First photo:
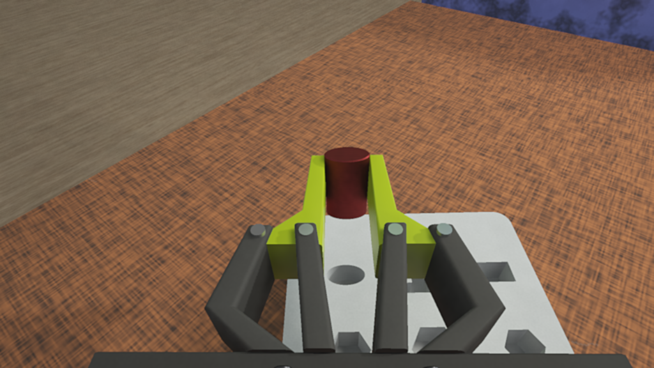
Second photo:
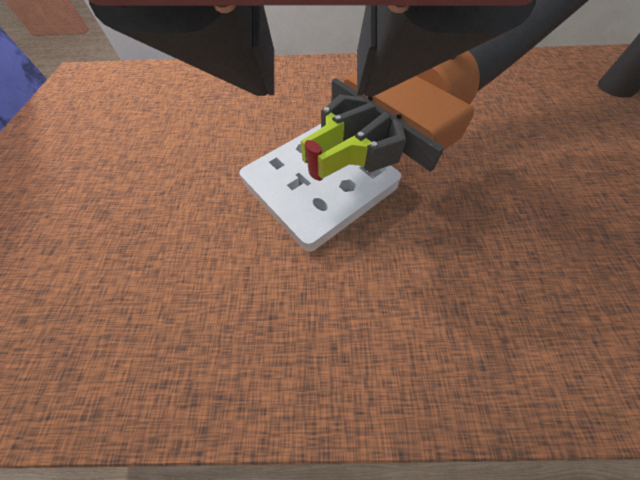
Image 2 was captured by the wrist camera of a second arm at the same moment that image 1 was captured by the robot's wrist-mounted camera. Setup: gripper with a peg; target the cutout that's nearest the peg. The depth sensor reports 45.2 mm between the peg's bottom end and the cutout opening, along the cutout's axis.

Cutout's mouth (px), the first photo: [345, 274]
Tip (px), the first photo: [346, 212]
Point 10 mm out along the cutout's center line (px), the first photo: [346, 263]
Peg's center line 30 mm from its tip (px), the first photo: [346, 157]
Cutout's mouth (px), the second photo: [320, 204]
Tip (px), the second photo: [315, 174]
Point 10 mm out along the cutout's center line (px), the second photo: [319, 198]
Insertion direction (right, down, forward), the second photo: [0.02, 0.50, 0.87]
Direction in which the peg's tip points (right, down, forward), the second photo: [0.05, 0.47, 0.88]
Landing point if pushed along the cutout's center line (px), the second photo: [317, 206]
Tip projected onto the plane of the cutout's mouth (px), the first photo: [345, 268]
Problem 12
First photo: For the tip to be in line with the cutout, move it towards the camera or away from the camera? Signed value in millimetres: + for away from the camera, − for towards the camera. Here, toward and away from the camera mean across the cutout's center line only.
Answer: -3.6
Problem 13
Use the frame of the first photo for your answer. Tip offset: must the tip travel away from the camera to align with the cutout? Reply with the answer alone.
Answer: No
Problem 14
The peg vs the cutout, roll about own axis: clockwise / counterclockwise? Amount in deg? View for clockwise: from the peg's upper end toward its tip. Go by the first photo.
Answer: Clockwise, 1°
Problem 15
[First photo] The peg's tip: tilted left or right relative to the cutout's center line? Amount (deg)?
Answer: 0°
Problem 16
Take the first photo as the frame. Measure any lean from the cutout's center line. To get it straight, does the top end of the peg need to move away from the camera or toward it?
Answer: Toward
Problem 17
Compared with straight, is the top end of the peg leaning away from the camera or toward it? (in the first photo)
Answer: Away
